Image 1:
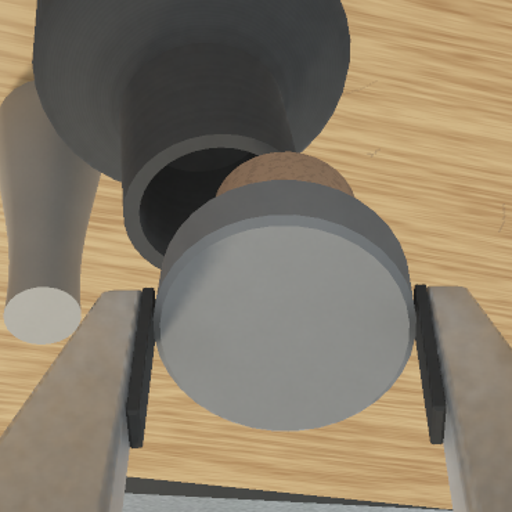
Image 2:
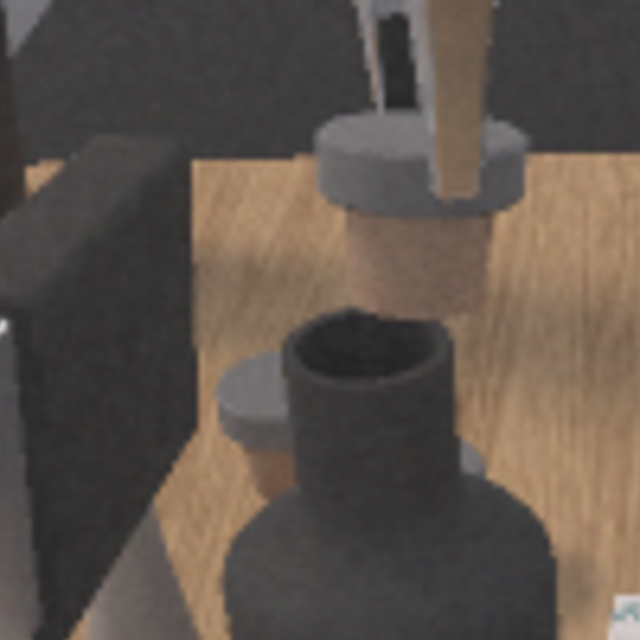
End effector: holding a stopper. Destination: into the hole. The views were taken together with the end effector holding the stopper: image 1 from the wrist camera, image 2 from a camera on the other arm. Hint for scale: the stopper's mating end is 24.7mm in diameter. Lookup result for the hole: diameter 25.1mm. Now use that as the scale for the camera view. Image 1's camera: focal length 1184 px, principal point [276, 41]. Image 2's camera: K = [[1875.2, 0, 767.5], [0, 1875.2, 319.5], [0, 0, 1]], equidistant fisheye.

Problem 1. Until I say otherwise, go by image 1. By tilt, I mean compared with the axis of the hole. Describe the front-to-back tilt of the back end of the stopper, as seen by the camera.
Leaning toward the camera
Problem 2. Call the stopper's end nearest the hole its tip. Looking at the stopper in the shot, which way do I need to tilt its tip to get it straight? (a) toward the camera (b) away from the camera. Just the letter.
a
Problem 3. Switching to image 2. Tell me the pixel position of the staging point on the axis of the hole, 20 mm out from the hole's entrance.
[358, 241]
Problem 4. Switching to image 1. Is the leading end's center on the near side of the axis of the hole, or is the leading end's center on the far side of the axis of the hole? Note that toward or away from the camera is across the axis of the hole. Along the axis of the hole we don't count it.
Near side
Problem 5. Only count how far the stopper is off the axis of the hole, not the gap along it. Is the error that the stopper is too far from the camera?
No
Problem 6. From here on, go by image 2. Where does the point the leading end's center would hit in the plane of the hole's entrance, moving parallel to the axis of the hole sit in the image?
[421, 364]
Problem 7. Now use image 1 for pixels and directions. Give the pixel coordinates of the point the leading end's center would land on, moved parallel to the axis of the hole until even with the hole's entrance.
[274, 167]
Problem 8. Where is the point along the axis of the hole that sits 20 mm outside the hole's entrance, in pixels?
[228, 293]
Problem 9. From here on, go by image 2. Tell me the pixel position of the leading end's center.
[416, 299]
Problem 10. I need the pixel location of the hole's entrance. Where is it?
[366, 345]
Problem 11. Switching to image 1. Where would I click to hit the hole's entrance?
[215, 210]
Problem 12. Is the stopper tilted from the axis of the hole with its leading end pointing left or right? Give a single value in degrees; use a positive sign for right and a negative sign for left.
7
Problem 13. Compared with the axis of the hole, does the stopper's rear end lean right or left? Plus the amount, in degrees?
7° left
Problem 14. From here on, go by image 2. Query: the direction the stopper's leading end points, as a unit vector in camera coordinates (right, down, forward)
[-0.09, 0.95, 0.30]
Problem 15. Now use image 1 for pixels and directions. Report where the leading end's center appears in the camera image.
[285, 215]
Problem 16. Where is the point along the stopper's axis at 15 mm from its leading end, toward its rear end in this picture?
[284, 272]
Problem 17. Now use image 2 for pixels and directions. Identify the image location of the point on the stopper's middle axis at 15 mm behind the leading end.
[419, 212]
